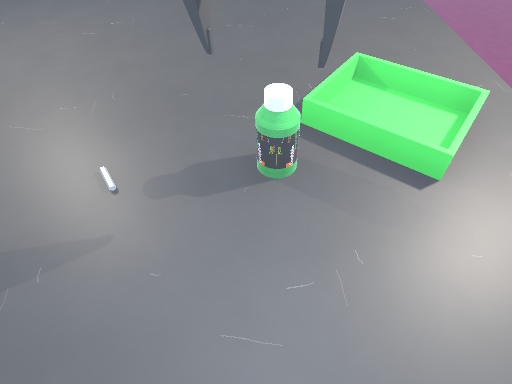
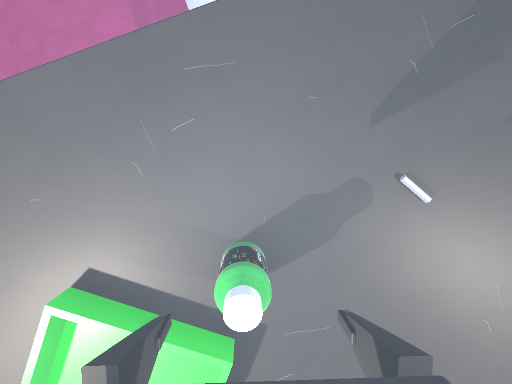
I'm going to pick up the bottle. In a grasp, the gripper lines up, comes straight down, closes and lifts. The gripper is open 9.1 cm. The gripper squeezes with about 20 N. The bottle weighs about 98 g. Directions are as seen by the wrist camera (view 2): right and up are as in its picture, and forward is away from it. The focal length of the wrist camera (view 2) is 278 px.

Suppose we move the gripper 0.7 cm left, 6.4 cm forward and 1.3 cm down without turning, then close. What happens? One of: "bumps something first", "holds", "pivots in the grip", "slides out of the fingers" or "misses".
holds
